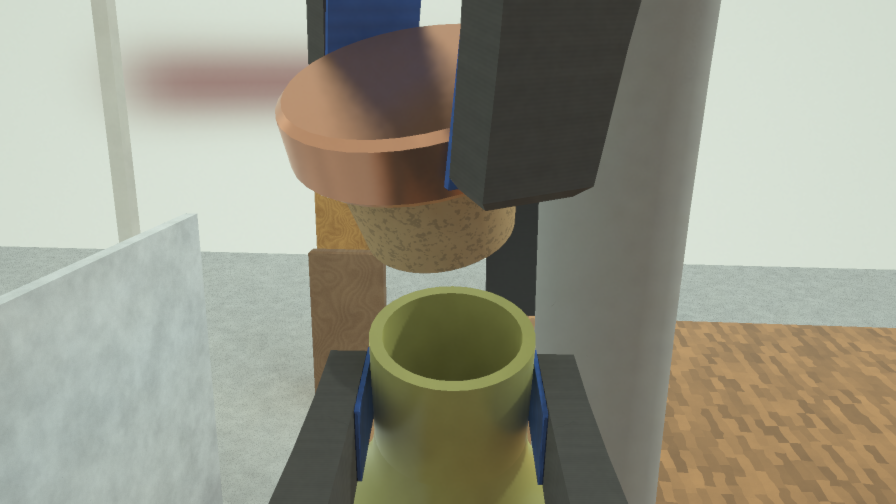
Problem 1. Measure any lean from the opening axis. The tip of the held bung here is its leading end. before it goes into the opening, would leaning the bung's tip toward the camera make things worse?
no

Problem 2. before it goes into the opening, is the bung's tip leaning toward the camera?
no

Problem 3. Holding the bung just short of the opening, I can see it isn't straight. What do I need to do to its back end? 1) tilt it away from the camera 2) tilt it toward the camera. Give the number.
1

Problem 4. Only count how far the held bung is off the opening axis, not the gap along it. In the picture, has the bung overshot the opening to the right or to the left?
It has overshot to the left.

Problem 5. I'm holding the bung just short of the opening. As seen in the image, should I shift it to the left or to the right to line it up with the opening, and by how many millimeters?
To the right, 2 mm

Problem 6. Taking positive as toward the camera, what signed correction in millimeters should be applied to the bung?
-13 mm

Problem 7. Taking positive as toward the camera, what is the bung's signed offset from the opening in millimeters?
+13 mm

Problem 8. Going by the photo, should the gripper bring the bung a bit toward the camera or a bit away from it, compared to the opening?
A bit away from the camera, 13 mm.

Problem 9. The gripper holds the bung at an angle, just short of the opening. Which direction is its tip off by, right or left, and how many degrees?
Right, 9.2 degrees
